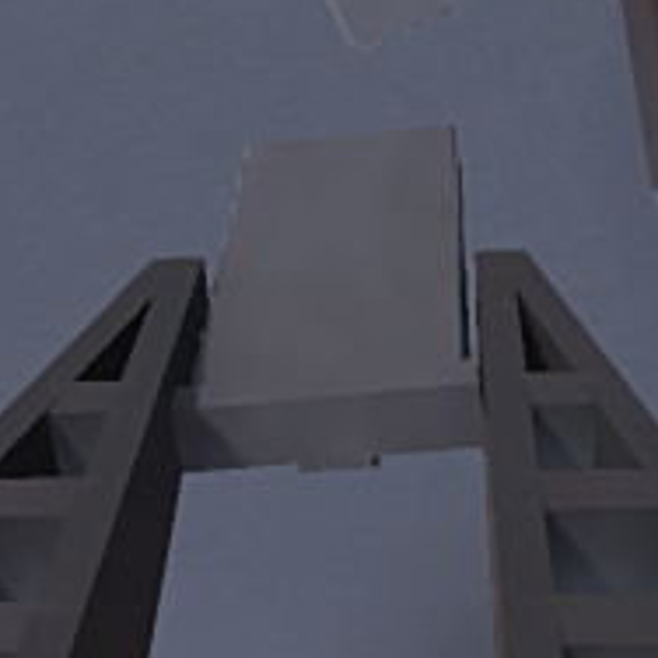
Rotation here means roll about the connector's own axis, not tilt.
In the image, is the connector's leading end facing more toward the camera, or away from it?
Away
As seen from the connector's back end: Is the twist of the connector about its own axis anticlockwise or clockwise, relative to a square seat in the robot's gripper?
Anticlockwise
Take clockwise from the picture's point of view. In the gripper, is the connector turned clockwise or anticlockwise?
Anticlockwise
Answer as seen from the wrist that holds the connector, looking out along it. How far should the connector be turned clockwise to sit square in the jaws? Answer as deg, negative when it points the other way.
5.7
